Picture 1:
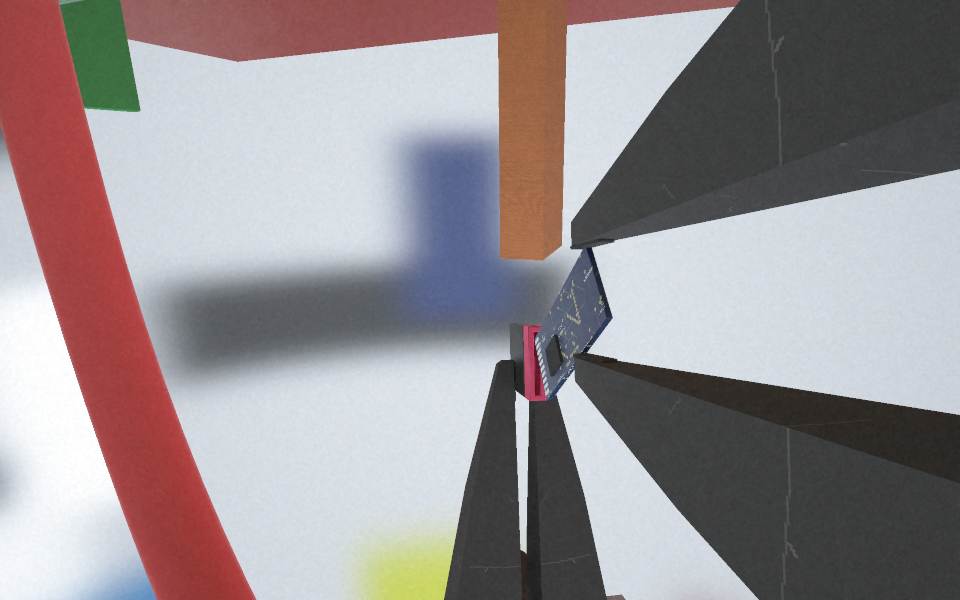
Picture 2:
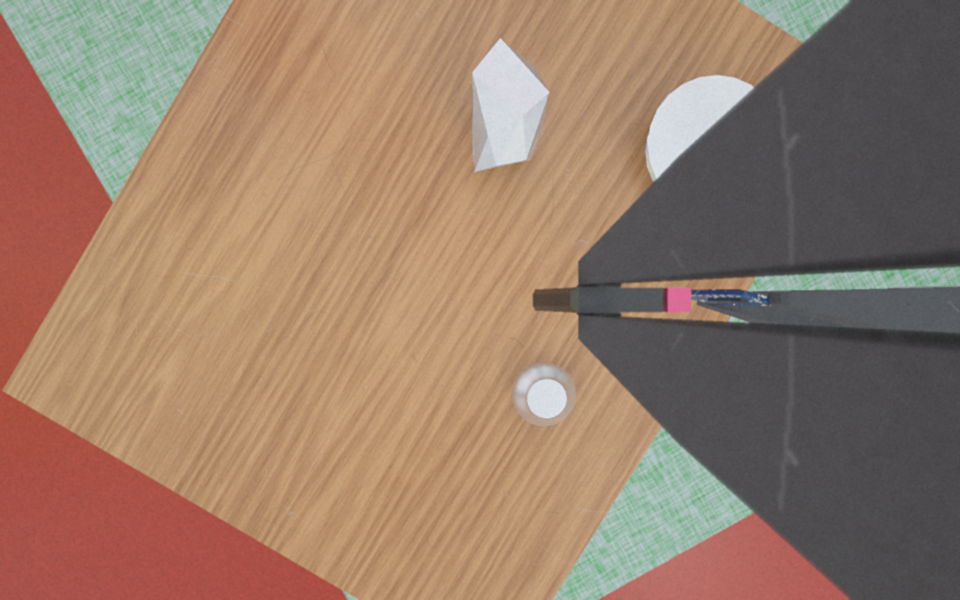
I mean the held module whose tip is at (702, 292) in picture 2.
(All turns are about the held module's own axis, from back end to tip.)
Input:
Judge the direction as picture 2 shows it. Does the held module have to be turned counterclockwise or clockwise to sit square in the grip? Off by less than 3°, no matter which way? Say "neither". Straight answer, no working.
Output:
neither

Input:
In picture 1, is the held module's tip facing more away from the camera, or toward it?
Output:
away

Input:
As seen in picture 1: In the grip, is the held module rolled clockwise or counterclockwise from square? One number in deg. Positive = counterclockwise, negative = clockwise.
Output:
-1
